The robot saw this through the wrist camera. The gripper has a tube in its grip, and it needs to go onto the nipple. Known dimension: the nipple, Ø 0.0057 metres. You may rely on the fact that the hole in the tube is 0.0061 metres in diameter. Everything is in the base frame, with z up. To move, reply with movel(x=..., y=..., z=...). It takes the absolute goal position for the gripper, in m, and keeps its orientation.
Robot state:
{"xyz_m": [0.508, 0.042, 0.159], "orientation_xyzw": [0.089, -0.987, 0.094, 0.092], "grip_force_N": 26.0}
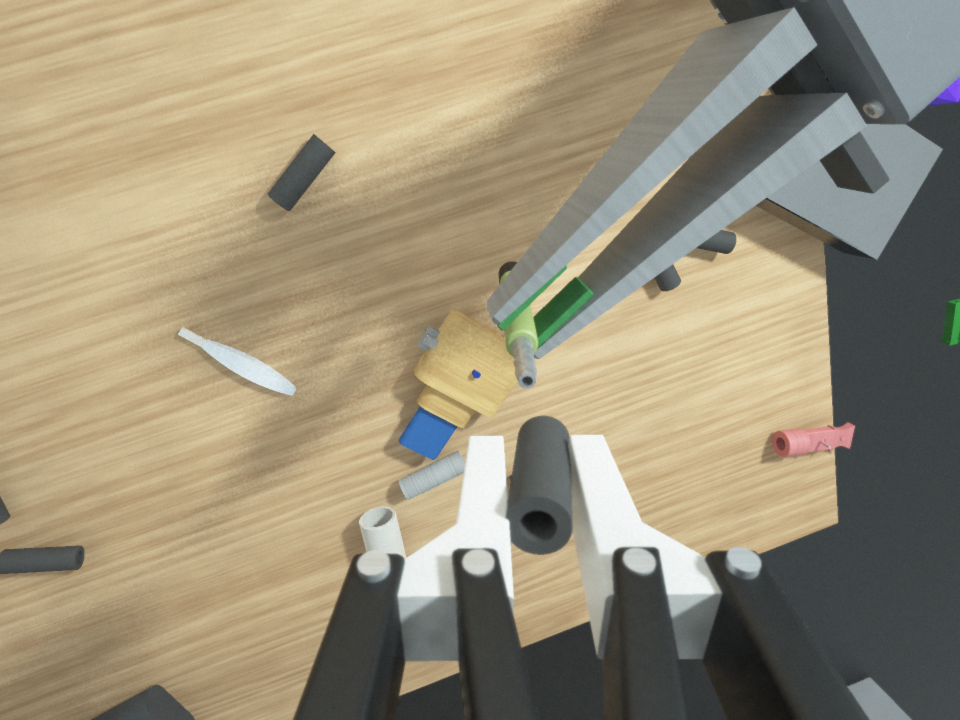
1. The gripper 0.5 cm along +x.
movel(x=0.513, y=0.042, z=0.159)
